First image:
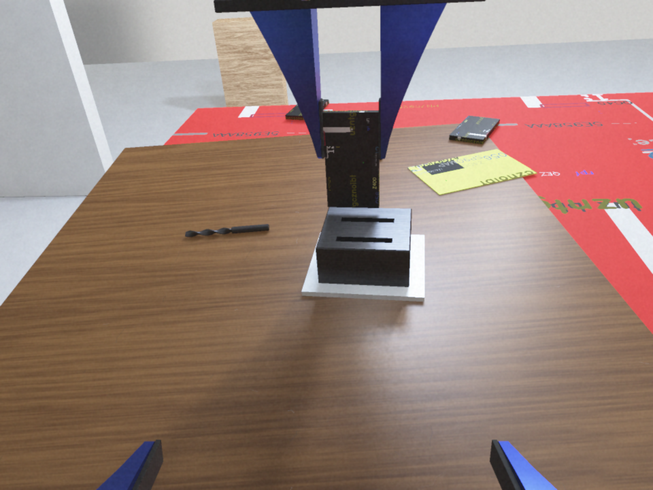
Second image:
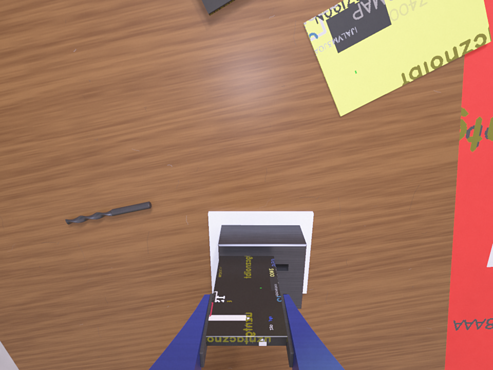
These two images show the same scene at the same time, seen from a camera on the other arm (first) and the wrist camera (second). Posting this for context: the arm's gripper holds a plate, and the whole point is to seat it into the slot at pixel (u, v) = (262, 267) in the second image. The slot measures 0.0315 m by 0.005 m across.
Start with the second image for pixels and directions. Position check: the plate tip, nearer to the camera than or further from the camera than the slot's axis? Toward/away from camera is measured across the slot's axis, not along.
Nearer
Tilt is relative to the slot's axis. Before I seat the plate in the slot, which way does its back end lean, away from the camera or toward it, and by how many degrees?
Toward the camera, by 3 degrees.
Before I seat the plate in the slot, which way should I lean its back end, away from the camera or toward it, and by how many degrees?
Away from the camera, by 3 degrees.
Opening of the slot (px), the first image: (367,219)
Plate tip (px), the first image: (353,206)
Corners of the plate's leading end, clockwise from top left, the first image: (328,204), (379,205), (378,208), (327,207)
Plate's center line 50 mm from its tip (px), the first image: (351,125)
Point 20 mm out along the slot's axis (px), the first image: (366,189)
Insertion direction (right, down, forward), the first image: [0.06, 0.84, 0.54]
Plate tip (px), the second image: (246,259)
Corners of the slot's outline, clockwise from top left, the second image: (235,264), (288,264), (288,271), (235,271)
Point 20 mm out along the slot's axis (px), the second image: (263,290)
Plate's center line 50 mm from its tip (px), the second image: (246,325)
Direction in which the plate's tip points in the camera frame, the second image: [0.00, -0.29, 0.96]
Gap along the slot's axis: 4.3 mm
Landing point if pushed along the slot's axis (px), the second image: (246,255)
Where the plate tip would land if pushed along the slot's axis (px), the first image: (353,212)
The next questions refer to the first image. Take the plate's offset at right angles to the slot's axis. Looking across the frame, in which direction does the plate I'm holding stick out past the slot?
To the left.
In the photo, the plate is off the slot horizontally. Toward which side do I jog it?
The right side
